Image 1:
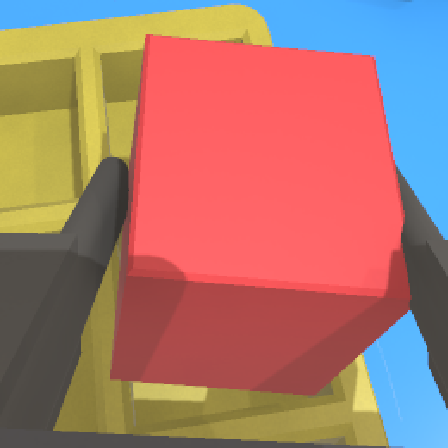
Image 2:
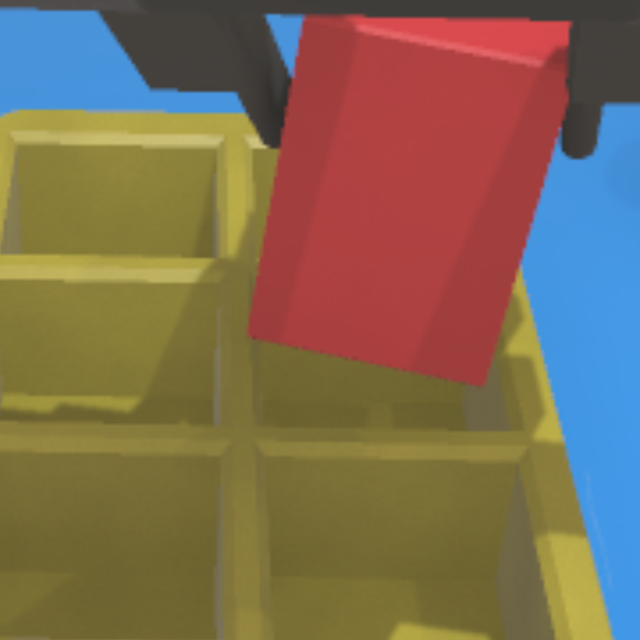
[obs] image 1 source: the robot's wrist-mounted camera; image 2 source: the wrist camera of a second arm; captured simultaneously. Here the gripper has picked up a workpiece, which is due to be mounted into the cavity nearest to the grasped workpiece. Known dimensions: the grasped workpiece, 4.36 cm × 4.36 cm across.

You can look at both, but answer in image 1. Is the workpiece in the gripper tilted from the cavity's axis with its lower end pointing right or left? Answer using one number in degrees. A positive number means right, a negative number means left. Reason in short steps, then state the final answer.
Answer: Lower end at [212, 281]
50 mm back along its center line: [251, 187]
If it were straight, that would be at [225, 192]
The difference has a component of 25.2 px right
At about 5.58 px/mm, that's 25.2 / 5.58 = 4.5 mm
Its top leans asin(4.5 / 50) = 5° that way, so its lower end points left
=> -5

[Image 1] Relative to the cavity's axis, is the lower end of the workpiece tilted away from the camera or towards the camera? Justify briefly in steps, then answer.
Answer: If it were straight, the workpiece would be seen about 17° from end-on
It's seen about 20° from end-on
Its top leans 20 - 17 = 3° away from the camera, so its lower end points towards the camera
=> Towards

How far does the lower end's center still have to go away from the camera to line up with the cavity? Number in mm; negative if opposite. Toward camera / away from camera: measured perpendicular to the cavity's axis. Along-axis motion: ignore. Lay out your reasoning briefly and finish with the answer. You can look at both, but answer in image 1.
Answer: Image 1: lower end at [212, 281], cavity at [216, 299]
Image 2: lower end at [376, 298], cavity at [379, 346]
Let g be the gap along the axis, d the offset away from image 1's camera, and s the offset to the right in image 1
s ≈ -1.7 mm
In image 1 it looks 3.5 mm out along the axis: 0.28 g + 0.96 d + 0.02 s = 3.5
In image 2 it looks 9.1 mm out along the axis: 0.8 g + 0.59 d - 0.12 s = 9.1
Solving: g = 10.7 mm, d = 0.6 mm
=> -0.6

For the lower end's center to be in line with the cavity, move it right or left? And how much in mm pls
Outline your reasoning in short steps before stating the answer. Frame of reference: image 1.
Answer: Lower end at [212, 281], cavity at [216, 299]
Gap along the axis ≈ 10.8 mm
Pushed straight in, it lands at [209, 295]
Its miss has a component of 7.2 px left
Scale that way ≈ 4.14 px/mm
Offset = 7.2 / 4.14 = 1.7 mm
=> Right, 1.7 mm

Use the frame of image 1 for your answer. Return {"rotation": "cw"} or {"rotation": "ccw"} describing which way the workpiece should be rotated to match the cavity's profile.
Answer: {"rotation": "ccw"}

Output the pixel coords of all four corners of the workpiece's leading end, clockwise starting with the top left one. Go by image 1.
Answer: [129, 187], [293, 202], [309, 391], [114, 376]

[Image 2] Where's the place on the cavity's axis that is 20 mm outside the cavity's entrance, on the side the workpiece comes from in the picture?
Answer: [388, 262]

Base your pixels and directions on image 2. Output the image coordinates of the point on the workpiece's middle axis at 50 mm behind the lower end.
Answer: [431, 64]

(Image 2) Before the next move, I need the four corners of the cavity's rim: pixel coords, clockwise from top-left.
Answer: [258, 276], [482, 281], [513, 424], [264, 419]

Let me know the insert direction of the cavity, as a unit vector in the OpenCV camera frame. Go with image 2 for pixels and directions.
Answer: [-0.02, 0.77, 0.64]

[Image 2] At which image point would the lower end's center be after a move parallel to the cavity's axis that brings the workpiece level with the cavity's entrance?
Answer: [371, 343]

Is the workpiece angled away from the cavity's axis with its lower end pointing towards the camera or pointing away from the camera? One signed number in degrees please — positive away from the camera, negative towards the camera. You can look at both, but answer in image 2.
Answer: -1

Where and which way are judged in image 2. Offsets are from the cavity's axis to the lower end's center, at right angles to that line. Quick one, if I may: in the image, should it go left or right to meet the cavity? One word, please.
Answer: right
